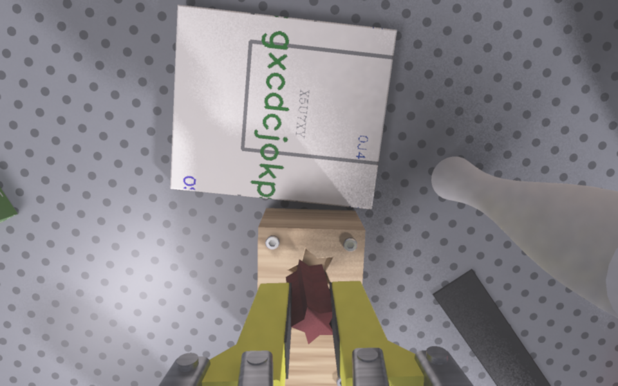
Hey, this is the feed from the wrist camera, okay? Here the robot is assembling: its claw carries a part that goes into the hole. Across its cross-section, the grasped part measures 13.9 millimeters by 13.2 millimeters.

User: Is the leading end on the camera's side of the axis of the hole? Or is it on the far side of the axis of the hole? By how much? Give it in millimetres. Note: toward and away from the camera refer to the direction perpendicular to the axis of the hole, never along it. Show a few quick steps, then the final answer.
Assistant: Leading end at (305, 275), hole at (312, 270)
Gap along the axis ≈ 8.1 mm
Pushed straight in, it lands at (305, 266)
Its miss has a component of 3.5 px towards the camera
Scale that way ≈ 2.49 px/mm
Offset = 3.5 / 2.49 = 1.4 mm
Answer: 1.4 mm to the camera's side
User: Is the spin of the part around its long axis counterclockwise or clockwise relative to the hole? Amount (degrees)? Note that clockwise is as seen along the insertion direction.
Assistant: 3 deg counterclockwise
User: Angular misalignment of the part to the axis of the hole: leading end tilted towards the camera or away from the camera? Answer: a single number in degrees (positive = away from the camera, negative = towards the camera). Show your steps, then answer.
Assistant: Leading end at (305, 275)
20 mm back along its center line: (312, 309)
If it were straight, that would be at (305, 300)
The difference has a component of 9.1 px away from the camera
At about 2.97 px/mm, that's 9.1 / 2.97 = 3.1 mm
Its rear end leans asin(3.1 / 20) = 9° that way, so its leading end points towards the camera
Answer: -9
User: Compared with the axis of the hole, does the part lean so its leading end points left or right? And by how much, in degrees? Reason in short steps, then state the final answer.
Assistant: Leading end at (305, 275)
20 mm back along its center line: (312, 309)
If it were straight, that would be at (305, 300)
The difference has a component of 6.4 px right
At about 3.21 px/mm, that's 6.4 / 3.21 = 2.0 mm
Its rear end leans asin(2.0 / 20) = 6° that way, so its leading end points left
Answer: 6 deg left
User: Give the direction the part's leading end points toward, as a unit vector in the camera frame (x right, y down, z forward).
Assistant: [-0.11, -0.34, 0.93]
